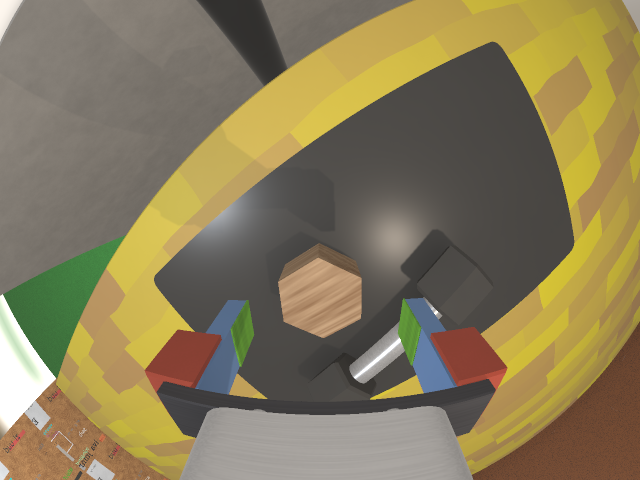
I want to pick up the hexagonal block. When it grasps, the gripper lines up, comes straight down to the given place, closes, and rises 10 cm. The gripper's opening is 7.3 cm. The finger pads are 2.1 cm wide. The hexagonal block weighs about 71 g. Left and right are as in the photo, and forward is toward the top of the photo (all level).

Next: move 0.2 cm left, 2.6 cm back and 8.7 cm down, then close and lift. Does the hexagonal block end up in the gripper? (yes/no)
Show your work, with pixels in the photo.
Open fingertips: [279, 287] and [365, 287]
Their height above the table: 1.4 cm
Way in: clear.
The fingers overlap it by 2.3 cm from their tips.
Width at the pads: 6.1 cm
Once gripped, the pads press on it head-on.
Weight: about 71 g
Center of mass: [321, 290], 0.1 cm horizontally from the middle of where it's gripped
The pads can hold that.
Answer: yes

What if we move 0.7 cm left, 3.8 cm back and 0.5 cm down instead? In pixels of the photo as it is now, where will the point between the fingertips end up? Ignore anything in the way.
[313, 367]

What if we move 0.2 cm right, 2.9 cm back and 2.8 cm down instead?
[328, 332]

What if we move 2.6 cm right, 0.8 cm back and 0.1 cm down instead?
[377, 329]

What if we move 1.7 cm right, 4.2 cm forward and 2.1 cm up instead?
[375, 249]
